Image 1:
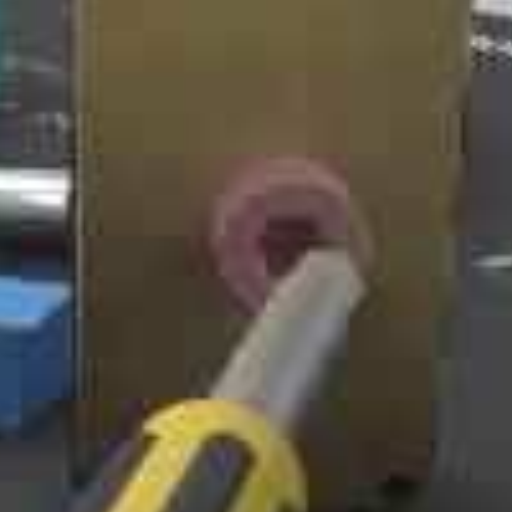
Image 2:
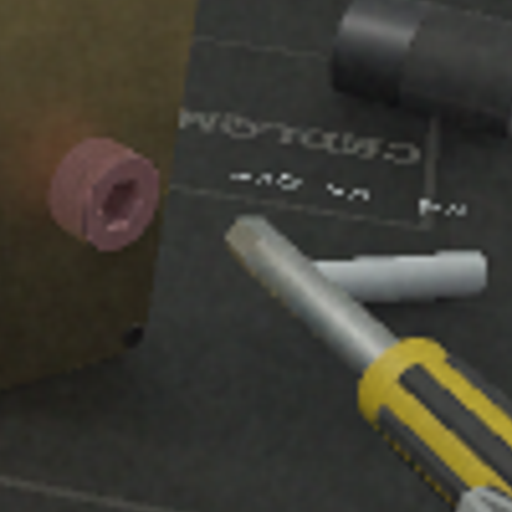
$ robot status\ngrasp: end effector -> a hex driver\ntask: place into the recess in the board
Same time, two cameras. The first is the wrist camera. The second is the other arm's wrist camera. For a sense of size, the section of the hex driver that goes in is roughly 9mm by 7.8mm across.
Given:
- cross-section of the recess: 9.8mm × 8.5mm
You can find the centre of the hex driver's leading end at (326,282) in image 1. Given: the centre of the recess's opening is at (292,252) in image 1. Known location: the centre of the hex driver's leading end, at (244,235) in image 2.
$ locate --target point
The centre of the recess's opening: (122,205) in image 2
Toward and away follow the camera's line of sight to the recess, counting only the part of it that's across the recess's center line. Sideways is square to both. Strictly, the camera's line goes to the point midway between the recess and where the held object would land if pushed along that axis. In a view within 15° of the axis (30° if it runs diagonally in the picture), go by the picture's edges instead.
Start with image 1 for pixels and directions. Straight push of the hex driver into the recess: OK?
Not yet. Swing the hex driver's rear end 15 degrees right and 6 degrees farther from the camera, pivoting on its tip. Move the hex driver 2.7 mm left and 7.2 mm farther from the camera. Then slide it straight in.
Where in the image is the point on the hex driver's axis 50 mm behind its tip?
(232,452)
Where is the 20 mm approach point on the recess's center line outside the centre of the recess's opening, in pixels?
(309,301)
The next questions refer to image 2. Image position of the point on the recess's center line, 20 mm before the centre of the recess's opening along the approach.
(186,242)
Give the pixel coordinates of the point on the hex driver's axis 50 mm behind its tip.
(378,360)
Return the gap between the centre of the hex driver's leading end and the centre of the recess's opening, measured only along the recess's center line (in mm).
35.0 mm
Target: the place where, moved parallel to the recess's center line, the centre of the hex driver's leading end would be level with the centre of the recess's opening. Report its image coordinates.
(127,169)
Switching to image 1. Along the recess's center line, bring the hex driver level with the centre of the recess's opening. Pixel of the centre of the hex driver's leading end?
(294,197)
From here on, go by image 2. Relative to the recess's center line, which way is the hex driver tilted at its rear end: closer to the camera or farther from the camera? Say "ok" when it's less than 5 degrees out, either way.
closer
